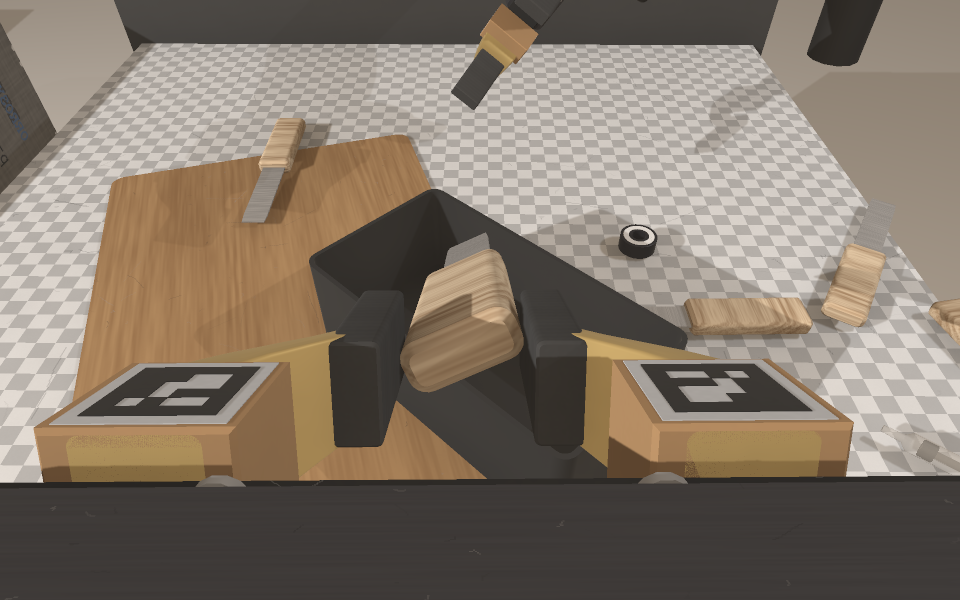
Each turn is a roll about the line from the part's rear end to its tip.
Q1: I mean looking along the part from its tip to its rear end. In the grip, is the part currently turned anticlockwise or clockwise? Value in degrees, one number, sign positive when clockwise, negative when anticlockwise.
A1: 23.8

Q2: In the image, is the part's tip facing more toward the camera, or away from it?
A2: Away

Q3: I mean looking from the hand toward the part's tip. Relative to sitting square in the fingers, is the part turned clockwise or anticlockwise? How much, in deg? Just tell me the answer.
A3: Anticlockwise, 23.8°

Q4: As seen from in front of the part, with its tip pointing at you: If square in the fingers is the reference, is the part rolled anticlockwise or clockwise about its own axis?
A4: Clockwise
